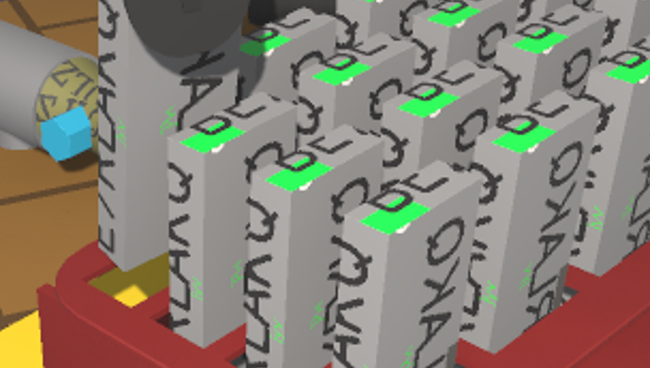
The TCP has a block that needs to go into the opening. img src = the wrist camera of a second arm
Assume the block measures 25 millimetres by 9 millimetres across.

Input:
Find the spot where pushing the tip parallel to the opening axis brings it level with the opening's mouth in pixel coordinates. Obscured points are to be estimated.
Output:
[162, 276]
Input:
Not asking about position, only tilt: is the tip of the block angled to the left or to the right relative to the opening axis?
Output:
left
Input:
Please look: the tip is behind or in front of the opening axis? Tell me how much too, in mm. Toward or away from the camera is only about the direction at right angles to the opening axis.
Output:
5.1 mm in front
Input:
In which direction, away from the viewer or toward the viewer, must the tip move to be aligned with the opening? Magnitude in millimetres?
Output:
5.1 mm away
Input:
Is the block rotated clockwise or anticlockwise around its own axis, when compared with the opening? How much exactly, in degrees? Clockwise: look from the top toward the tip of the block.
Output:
9 degrees clockwise
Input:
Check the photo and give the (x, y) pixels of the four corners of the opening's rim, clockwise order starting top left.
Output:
[81, 279], [185, 222], [235, 247], [131, 307]
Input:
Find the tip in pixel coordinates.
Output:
[161, 235]
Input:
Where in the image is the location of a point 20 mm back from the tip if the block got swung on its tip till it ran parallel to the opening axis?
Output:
[160, 147]
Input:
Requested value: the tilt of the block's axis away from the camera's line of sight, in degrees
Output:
48
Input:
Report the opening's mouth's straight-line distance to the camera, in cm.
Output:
28.3 cm
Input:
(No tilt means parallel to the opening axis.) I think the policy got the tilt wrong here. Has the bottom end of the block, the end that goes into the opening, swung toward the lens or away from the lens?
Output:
away
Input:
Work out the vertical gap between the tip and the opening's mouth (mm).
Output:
9.9
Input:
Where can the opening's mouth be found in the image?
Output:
[159, 263]
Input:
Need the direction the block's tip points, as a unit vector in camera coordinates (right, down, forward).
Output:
[0.02, 0.66, 0.75]
